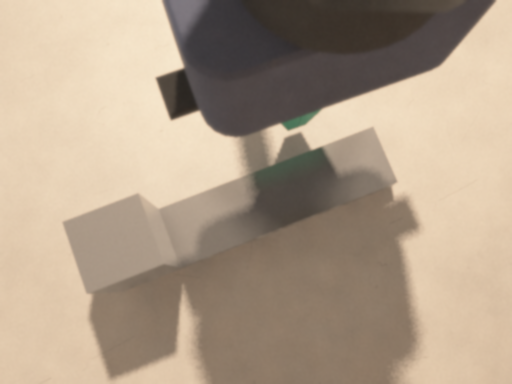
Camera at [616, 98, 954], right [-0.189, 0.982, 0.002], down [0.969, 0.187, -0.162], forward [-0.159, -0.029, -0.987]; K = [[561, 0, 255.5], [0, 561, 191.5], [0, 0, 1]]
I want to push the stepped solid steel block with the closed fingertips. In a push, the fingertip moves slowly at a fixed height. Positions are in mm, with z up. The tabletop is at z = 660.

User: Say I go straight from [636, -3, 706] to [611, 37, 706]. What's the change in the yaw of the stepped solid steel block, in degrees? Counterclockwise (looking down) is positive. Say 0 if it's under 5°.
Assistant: 0
